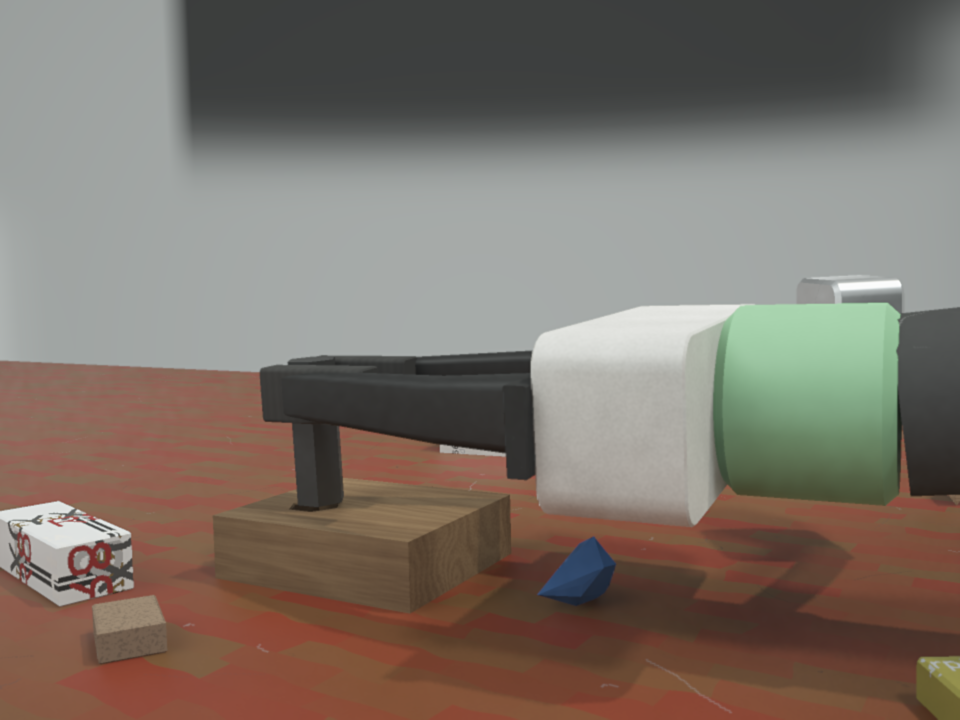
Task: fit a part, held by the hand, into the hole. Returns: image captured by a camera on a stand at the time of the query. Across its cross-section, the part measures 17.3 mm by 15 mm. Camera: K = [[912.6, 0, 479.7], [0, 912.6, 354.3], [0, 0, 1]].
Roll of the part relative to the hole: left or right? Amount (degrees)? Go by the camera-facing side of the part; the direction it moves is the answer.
Right, 3°
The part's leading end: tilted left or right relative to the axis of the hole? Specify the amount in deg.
Right, 2°
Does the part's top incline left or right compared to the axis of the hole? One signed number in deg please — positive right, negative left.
-2
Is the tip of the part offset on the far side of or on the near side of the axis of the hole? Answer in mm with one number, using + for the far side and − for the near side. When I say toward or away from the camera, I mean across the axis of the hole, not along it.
-1.9
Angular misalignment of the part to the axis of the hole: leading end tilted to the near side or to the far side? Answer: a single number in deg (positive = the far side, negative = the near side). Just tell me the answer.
2
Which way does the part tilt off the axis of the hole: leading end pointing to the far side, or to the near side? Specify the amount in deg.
Far side, 2°
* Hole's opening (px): (315, 505)
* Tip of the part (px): (321, 500)
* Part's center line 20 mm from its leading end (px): (317, 443)
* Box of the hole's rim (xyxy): [291, 499, 338, 511]
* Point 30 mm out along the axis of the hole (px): (311, 419)
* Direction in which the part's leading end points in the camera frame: [0.05, 0.99, 0.11]
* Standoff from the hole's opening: 2.1 mm
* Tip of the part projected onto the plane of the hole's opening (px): (321, 506)
